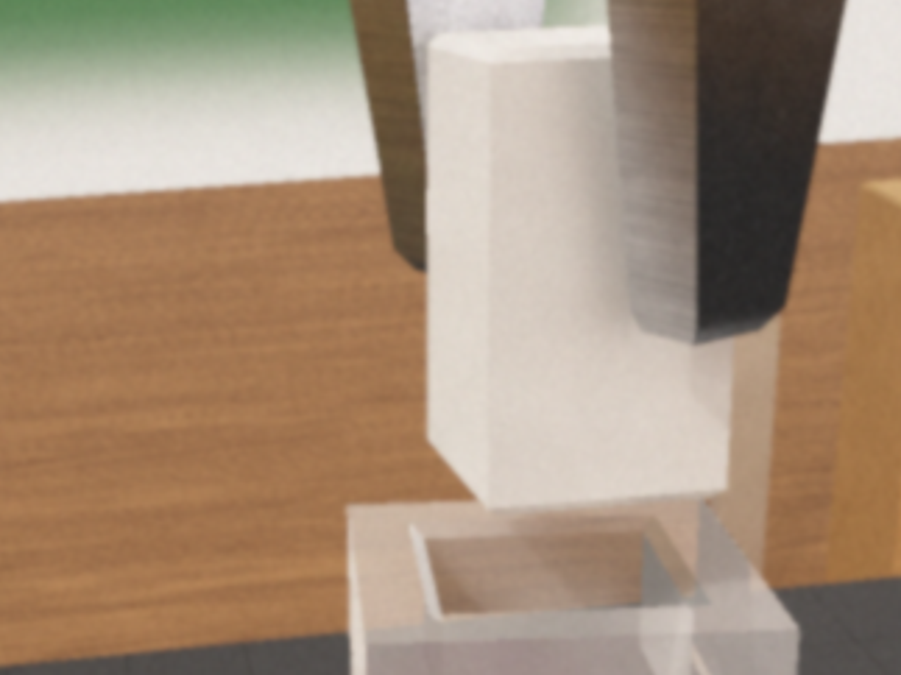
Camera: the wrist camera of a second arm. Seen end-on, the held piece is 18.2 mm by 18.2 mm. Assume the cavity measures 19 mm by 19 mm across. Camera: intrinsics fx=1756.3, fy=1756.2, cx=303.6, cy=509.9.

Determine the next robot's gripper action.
Roll the held piece 9° clockwise, as seen from its tail end. Shift the held piece 1.4 mm left and 2.2 mm to the far side. Then guide it straight in.
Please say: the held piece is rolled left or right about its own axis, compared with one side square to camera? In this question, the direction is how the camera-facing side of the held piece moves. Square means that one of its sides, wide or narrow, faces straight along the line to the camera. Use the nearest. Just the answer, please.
right
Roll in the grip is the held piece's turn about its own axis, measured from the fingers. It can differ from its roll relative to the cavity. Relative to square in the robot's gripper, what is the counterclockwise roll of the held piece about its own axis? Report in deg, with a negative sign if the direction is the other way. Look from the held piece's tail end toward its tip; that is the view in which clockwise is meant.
-22
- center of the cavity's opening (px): [549, 560]
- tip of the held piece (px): [569, 473]
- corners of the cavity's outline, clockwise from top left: [423, 526], [643, 518], [693, 600], [443, 608]
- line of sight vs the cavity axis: 70°
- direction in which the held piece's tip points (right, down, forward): [0.03, 0.95, 0.32]
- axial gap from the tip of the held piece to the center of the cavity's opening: 8.1 mm
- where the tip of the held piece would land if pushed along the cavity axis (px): [567, 570]
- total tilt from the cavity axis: 0°
